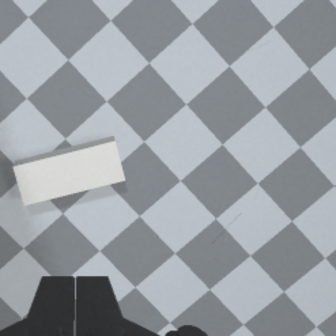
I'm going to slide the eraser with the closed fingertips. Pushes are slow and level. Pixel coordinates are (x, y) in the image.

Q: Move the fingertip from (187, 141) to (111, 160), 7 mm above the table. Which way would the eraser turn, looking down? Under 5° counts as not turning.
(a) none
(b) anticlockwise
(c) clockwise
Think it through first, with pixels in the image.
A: In the image, it goes mostly left.
The center of mass is at (69, 170).
The push's line passes through the center of mass.
Pushing left, through the center of mass, slides it with almost no turn.
Answer: a
